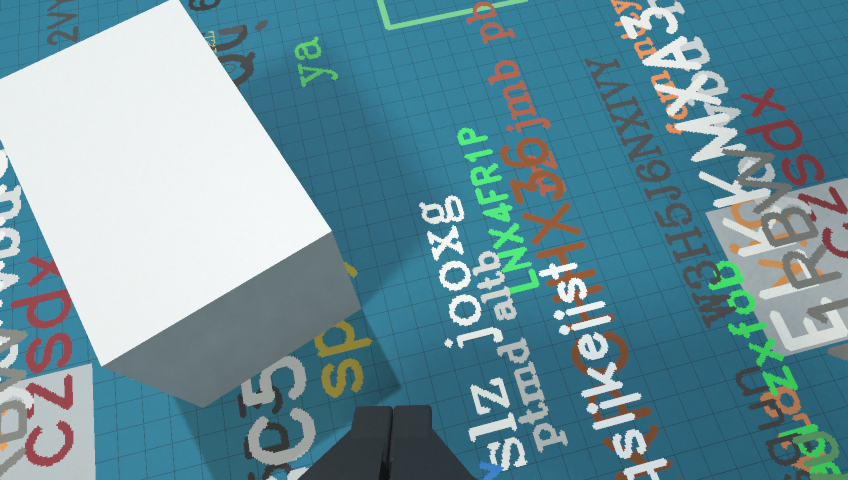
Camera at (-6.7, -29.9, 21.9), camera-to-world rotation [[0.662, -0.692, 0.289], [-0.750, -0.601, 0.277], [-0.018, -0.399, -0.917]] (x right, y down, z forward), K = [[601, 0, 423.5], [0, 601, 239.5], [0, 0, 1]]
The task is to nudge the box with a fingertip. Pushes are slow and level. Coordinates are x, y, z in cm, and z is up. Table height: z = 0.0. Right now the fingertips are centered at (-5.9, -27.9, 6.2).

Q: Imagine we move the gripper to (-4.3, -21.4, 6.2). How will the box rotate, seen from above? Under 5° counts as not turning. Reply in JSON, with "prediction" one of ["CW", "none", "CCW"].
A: {"prediction": "CCW"}
